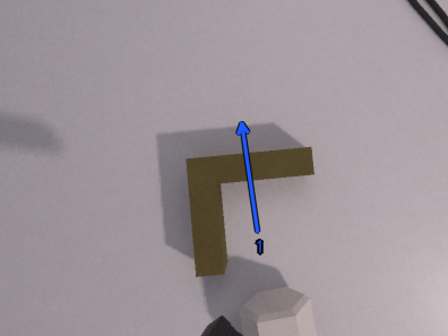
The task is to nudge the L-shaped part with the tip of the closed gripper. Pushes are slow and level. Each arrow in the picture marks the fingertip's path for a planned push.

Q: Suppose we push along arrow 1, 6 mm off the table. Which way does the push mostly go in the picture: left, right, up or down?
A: up

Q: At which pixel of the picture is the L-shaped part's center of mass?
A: (233, 190)

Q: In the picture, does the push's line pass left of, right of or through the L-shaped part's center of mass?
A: Right of it

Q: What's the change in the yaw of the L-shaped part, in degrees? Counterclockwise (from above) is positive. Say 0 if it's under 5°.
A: 30
